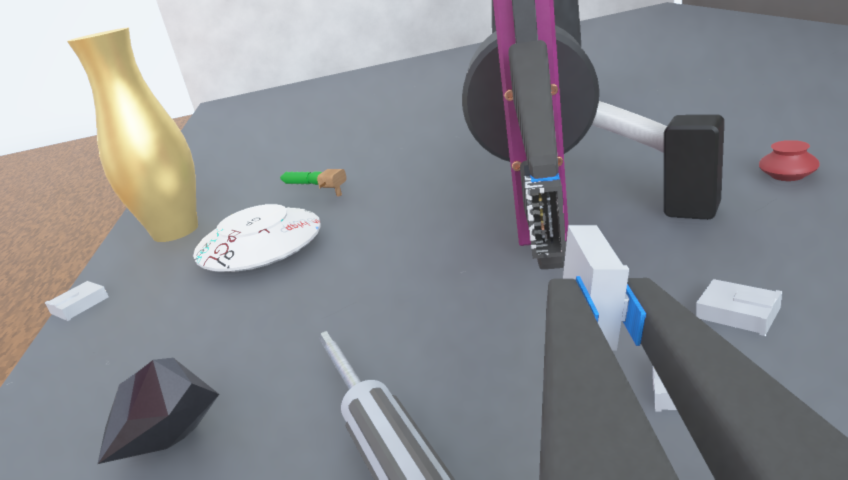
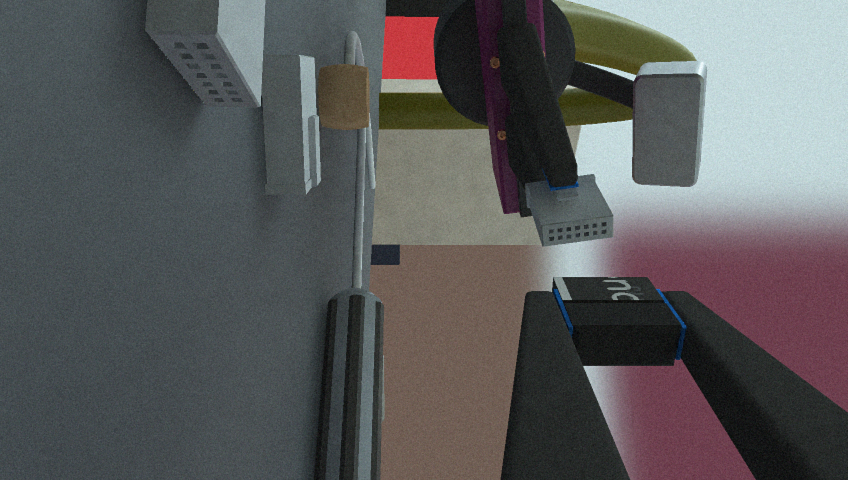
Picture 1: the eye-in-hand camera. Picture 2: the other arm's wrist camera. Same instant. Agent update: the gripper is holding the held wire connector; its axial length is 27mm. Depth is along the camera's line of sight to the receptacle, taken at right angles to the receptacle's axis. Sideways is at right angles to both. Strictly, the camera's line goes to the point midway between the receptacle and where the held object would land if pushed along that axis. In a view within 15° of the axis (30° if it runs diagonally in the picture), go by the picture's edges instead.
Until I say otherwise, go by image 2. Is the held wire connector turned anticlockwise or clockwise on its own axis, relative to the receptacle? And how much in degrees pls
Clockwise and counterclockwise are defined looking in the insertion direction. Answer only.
clockwise, 9 deg

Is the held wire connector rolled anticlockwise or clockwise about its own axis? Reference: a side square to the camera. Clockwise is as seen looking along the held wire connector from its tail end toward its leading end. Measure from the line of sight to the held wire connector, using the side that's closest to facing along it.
anticlockwise

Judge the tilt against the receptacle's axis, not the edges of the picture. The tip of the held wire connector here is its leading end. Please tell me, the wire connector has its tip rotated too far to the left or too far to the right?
Too far to the left.

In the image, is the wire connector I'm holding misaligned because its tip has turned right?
No

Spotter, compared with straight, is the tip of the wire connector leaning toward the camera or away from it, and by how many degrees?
Away from the camera, 7°

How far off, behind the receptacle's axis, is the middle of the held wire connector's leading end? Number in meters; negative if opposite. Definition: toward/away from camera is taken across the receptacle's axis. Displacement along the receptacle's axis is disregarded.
-0.006

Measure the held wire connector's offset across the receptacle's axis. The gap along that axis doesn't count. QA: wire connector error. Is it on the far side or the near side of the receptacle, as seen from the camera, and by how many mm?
Near side, 6 mm

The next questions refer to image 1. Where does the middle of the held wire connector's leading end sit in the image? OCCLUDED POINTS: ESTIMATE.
(578, 259)

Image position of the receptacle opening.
(546, 223)

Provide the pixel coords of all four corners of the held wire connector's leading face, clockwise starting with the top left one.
(568, 225), (596, 224), (588, 292), (561, 292)

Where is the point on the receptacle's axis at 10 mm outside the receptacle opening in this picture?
(548, 237)

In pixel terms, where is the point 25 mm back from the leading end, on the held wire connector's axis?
(603, 307)

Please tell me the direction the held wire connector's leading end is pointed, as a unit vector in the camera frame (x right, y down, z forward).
[-0.01, -0.42, 0.91]

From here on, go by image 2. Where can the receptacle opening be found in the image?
(598, 295)

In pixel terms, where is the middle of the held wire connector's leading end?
(577, 231)

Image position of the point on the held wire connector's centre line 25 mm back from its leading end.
(560, 192)

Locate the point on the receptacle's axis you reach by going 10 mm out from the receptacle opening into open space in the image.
(588, 277)

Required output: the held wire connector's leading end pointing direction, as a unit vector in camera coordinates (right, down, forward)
[0.01, 0.52, -0.85]

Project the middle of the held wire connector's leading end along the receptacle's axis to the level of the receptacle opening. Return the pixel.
(600, 271)

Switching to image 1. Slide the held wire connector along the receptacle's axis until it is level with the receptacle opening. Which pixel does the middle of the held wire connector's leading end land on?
(569, 221)

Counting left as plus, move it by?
7 mm

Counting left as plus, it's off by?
-7 mm
